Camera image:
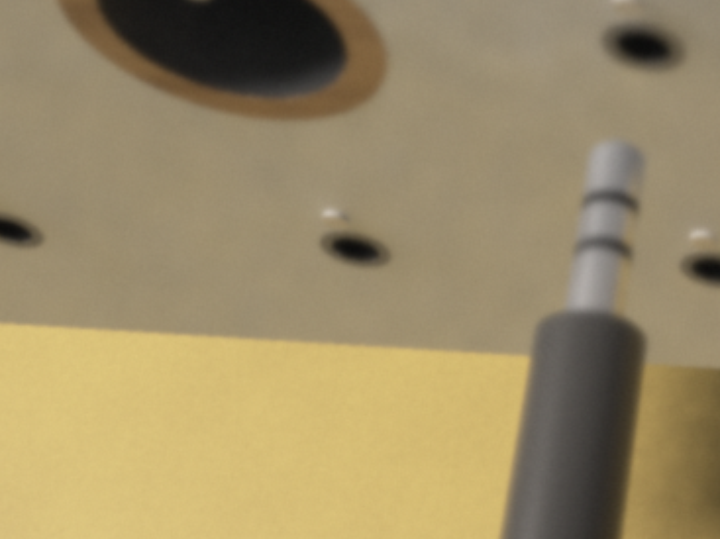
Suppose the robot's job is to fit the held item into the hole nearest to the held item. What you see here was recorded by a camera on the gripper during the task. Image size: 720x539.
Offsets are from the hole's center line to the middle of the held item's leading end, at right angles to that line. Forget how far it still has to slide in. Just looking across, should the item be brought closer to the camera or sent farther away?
closer
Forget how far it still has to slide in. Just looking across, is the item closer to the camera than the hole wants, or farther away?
farther away
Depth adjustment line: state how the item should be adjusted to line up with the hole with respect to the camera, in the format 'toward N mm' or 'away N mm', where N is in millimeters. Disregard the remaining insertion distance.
toward 3.4 mm
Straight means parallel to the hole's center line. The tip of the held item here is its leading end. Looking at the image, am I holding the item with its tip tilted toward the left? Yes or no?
Yes
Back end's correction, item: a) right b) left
b
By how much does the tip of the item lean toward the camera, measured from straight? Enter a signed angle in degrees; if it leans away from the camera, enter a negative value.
-4°
